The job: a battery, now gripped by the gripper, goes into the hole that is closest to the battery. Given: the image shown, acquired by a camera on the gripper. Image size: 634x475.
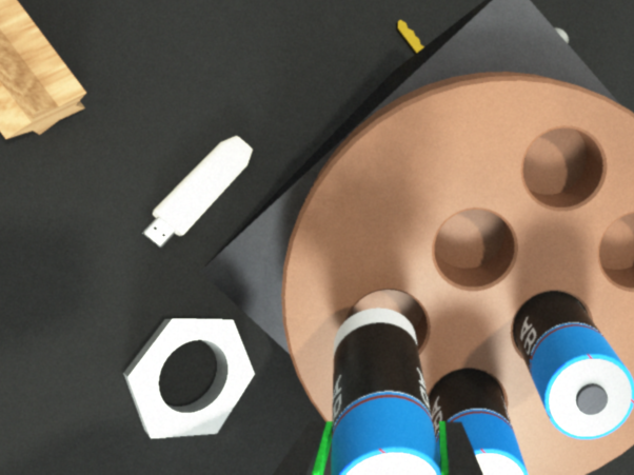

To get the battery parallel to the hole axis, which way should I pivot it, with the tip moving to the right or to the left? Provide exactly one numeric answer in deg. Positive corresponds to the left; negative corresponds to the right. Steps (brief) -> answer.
Tip at x=375, y=343
30 mm back along its center line: x=381, y=421
If it were straight, that would be at x=373, y=409
The difference has a component of 8.5 px to the right
At about 3.82 px/mm, that's 8.5 / 3.82 = 2.2 mm
Its back end leans asin(2.2 / 30) = 4° that way, so its tip points to the left
Answer: -4

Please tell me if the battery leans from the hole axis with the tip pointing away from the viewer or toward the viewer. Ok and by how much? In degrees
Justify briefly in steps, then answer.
If it were straight, the battery would be seen about 32° from end-on
It's seen about 39° from end-on
Its back end leans 39 - 32 = 7° away from the viewer, so its tip points toward the viewer
Answer: 7 deg toward

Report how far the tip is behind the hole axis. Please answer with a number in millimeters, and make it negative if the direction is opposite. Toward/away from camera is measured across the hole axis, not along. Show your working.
Tip at x=375, y=343, hole at x=387, y=329
Gap along the axis ≈ 9.6 mm
Pushed straight in, it lands at x=375, y=326
Its miss has a component of 3.3 px toward the viewer
Scale that way ≈ 2.81 px/mm
Offset = 3.3 / 2.81 = 1.2 mm
Answer: -1.2

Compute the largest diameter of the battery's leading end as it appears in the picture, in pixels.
83

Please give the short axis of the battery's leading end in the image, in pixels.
69

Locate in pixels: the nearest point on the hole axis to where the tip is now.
x=387, y=346
